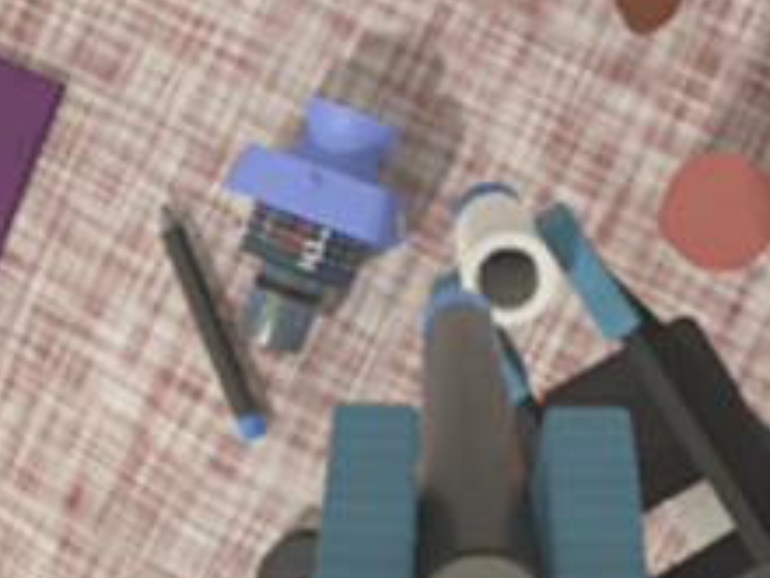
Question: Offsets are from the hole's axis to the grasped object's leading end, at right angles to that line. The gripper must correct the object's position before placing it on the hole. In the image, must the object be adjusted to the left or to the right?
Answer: To the right
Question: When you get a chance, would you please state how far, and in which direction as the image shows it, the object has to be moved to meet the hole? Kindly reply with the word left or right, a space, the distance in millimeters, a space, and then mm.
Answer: right 9 mm
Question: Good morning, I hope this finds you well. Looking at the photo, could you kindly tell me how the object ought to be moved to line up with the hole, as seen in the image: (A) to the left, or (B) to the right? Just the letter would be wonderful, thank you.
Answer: B
